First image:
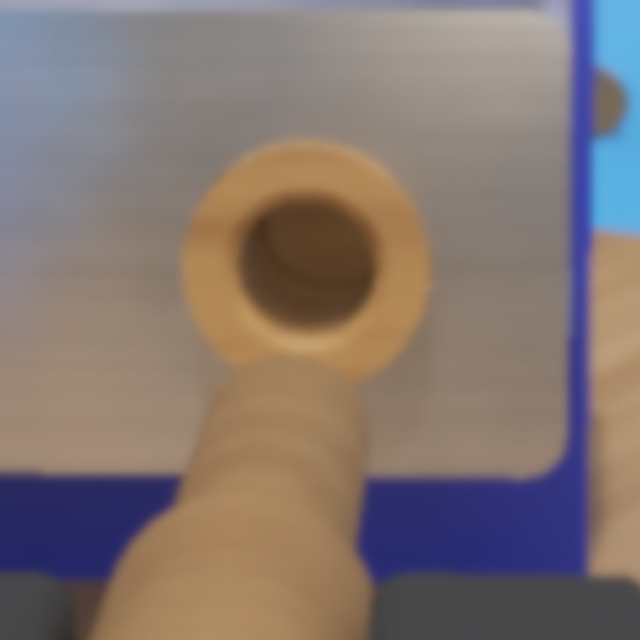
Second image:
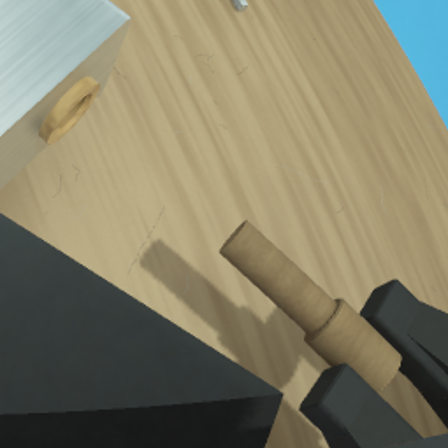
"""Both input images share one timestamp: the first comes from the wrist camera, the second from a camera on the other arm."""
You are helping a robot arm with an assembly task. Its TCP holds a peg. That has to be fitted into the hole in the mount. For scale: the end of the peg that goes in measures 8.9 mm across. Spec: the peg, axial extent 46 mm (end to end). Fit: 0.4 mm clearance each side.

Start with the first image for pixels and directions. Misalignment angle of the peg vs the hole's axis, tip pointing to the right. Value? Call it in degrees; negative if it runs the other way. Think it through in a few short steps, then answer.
Tip at (286, 434)
20 mm back along its center line: (255, 567)
If it were straight, that would be at (240, 550)
The difference has a component of 14.6 px to the right
At about 21.63 px/mm, that's 14.6 / 21.63 = 0.7 mm
Its rear end leans asin(0.7 / 20) = 2° that way, so its tip points to the left
Final answer: -2
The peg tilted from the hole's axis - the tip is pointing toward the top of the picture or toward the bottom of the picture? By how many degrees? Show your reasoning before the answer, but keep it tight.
Tip at (286, 434)
20 mm back along its center line: (255, 567)
If it were straight, that would be at (240, 550)
The difference has a component of 16.8 px toward the bottom of the picture
At about 20.63 px/mm, that's 16.8 / 20.63 = 0.8 mm
Its rear end leans asin(0.8 / 20) = 2° that way, so its tip points toward the top of the picture
Final answer: 2° up
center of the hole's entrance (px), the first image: (305, 271)
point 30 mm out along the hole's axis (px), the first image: (253, 380)
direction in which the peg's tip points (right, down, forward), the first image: [0.01, -0.37, 0.93]
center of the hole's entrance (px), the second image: (74, 114)
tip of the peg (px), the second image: (232, 236)
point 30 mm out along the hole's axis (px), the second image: (181, 208)
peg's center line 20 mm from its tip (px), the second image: (301, 299)
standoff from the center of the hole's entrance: 42.1 mm
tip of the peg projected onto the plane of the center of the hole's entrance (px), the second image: (84, 105)
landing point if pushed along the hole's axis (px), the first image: (352, 269)
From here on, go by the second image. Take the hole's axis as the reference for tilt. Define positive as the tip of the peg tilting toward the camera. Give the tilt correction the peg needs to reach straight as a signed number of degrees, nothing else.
-3
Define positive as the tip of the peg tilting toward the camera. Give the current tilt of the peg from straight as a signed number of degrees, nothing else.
3
